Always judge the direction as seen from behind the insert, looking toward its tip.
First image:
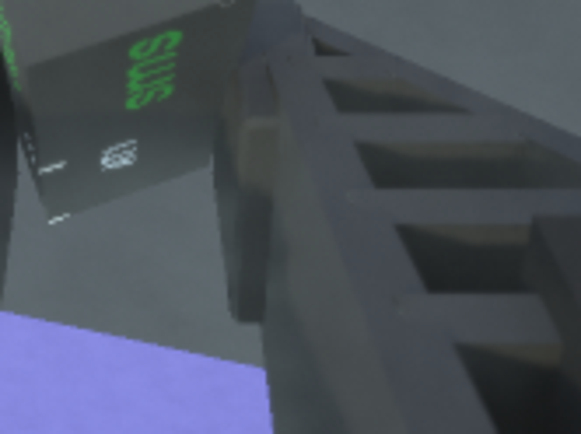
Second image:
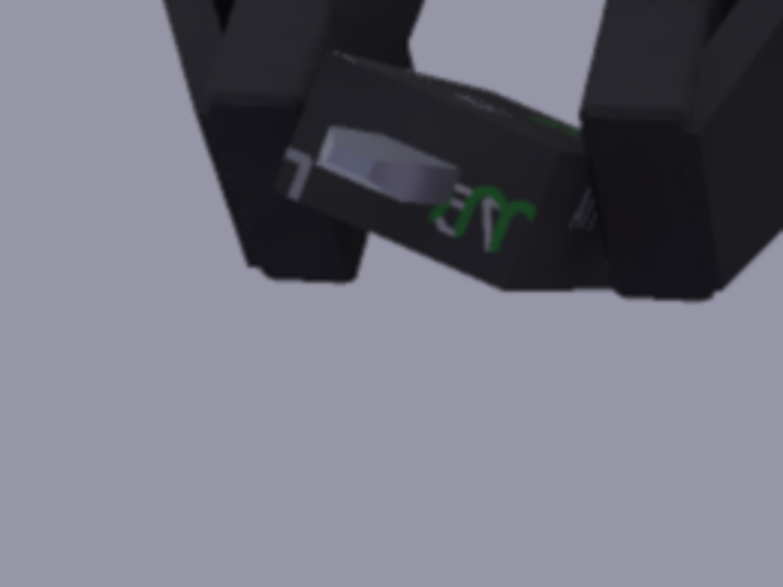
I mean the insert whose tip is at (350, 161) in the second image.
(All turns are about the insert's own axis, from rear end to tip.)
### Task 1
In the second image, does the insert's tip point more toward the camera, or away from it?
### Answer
toward
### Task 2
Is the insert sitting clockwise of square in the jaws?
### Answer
no
